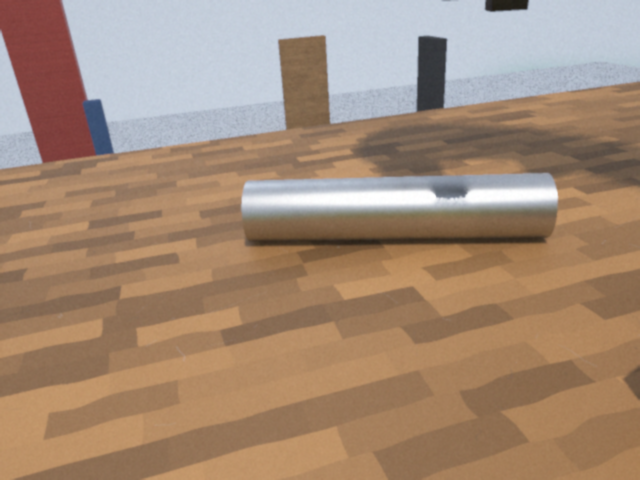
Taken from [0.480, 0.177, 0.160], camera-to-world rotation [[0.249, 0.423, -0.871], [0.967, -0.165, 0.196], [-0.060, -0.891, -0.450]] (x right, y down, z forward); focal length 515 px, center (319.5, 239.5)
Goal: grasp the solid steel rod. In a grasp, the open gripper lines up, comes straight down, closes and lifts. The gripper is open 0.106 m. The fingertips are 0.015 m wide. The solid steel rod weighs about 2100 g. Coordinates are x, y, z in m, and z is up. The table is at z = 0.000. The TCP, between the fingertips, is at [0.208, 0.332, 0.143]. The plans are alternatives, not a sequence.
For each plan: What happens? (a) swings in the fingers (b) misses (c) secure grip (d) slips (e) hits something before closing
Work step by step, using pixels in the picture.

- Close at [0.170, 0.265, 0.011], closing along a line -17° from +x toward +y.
Open fingertips: [344, 257] and [345, 191]
Their height above the table: 0.011 m
Way in: clear.
The fingers overlap it by 0.030 m from their tips.
Width at the pads: 0.042 m
Once gripped, the pads press on it head-on.
Weight: about 2100 g
Center of mass: [393, 208], 0.033 m horizontally from the middle of where it's gripped
That's more twist than the pads can resist.
Answer: a

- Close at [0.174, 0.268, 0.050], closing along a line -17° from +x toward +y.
Open fingertips: [348, 199] and [347, 144]
Their height above the table: 0.050 m
Way in: clear.
Between the pads: nothing. They close 0.008 m short of it.
Answer: b
